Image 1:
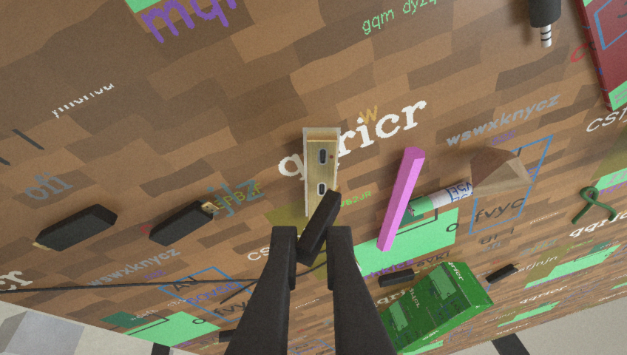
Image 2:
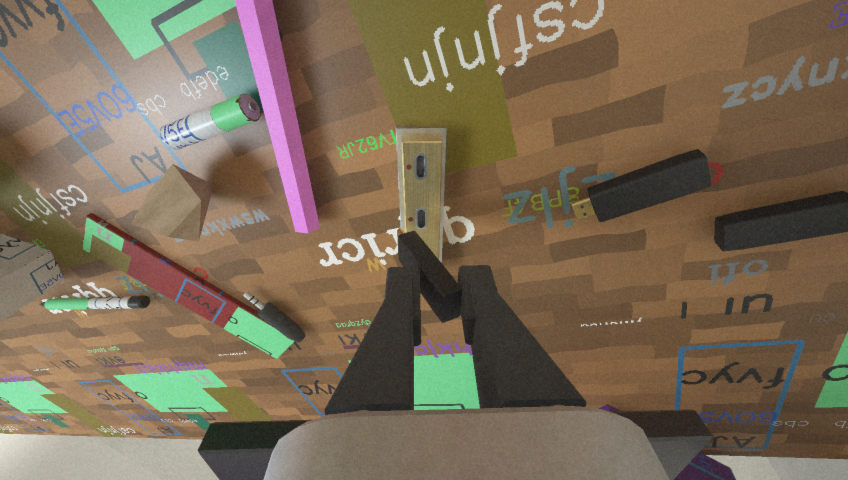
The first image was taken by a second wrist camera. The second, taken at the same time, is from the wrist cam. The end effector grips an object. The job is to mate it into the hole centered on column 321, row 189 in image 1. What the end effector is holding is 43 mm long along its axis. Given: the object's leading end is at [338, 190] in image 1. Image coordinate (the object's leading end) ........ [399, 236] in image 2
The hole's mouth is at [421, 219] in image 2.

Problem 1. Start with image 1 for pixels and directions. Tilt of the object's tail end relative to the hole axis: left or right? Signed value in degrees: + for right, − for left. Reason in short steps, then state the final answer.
Leading end at [338, 190]
30 mm back along its center line: [315, 233]
If it were straight, that would be at [343, 238]
The difference has a component of 27.4 px left
At about 2.22 px/mm, that's 27.4 / 2.22 = 12.3 mm
Its tail end leans asin(12.3 / 30) = 24° that way, so its leading end points right
Final answer: -24
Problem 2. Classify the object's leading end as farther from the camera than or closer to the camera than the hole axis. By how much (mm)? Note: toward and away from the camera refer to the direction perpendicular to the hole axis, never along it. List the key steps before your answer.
Image 1: leading end at [338, 190], hole at [321, 189]
Image 2: leading end at [399, 236], hole at [421, 219]
Let g be the gap along the axis, d the offset away from image 1's camera, and s the offset to the right in image 1
s ≈ 9.2 mm
In image 1 it looks 1.0 mm out along the axis: 0.71 g + 0.7 d - 0.03 s = 1.0
In image 2 it looks 6.7 mm out along the axis: 0.54 g - 0.84 d + 0.06 s = 6.7
Solving: g = 5.5 mm, d = -3.8 mm
Final answer: closer, 3.8 mm
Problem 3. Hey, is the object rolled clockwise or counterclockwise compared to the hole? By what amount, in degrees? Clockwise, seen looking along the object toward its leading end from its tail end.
0°
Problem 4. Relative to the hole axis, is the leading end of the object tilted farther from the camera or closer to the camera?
farther
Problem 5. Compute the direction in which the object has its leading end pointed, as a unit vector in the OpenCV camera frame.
[0.41, -0.62, 0.67]
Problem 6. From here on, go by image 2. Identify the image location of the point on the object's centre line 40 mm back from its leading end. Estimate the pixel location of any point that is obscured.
[447, 300]
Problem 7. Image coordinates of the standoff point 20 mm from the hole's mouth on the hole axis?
[422, 248]
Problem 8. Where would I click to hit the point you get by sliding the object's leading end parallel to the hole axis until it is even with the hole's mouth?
[400, 228]
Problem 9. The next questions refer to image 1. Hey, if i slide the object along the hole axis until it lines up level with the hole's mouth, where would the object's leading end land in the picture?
[337, 183]
